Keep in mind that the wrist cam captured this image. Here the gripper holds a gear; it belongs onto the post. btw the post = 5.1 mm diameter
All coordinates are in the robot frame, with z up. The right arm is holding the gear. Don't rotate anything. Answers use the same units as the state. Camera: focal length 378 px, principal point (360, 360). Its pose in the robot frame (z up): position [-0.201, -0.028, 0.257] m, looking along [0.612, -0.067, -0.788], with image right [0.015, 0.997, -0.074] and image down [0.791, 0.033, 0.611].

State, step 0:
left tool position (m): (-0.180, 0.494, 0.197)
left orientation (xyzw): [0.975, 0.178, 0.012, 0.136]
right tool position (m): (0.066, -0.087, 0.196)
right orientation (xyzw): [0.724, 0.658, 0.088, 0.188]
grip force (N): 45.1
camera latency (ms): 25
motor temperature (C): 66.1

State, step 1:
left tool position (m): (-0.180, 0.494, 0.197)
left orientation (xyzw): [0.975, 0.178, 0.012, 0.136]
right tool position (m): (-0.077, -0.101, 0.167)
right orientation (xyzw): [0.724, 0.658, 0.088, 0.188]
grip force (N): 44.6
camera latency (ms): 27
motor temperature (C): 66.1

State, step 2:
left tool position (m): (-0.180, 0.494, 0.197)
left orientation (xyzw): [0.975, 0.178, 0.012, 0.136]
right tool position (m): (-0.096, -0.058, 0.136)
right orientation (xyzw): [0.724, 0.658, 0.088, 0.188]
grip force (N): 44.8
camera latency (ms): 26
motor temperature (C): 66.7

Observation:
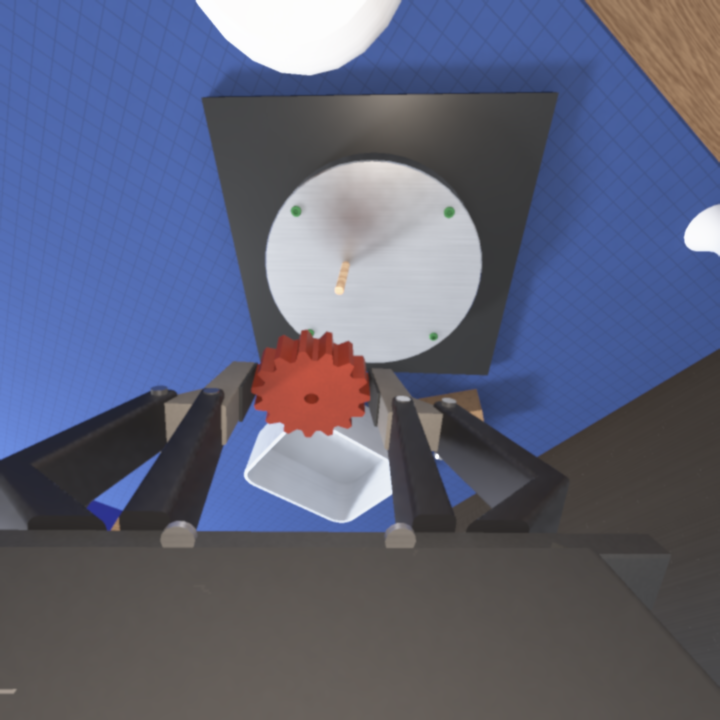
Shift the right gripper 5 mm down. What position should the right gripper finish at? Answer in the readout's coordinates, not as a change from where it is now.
(-0.096, -0.058, 0.131)

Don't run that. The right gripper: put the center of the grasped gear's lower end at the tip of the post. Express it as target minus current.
(-0.006, 0.004, -0.066)
